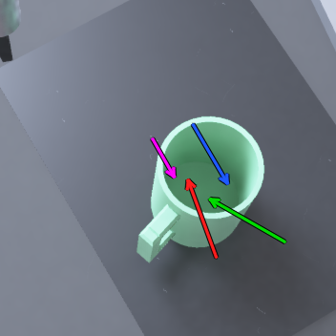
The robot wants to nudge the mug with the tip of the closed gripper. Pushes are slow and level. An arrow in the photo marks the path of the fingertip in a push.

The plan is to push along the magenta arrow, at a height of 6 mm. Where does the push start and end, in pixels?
From (152, 139) to (174, 176)

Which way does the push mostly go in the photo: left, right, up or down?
down

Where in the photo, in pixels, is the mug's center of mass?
(196, 194)

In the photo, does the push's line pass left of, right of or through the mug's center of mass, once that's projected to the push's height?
Through it

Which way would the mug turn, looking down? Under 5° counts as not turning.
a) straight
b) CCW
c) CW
a
